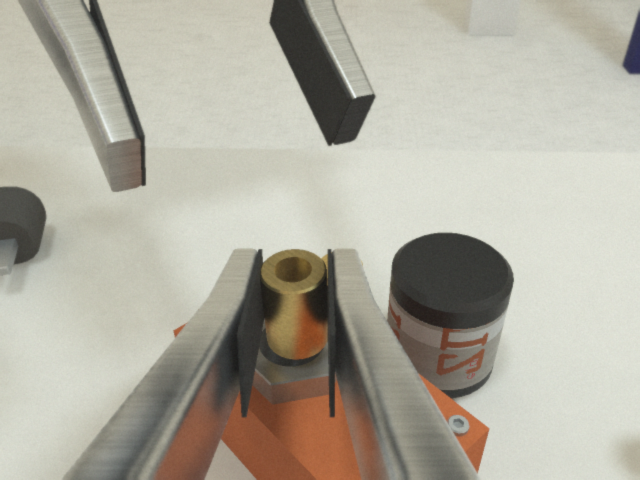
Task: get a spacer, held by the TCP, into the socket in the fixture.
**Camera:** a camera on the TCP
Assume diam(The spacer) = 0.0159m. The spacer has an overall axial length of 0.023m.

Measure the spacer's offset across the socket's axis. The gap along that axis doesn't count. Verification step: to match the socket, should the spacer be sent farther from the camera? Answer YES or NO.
YES
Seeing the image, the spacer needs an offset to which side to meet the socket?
The left
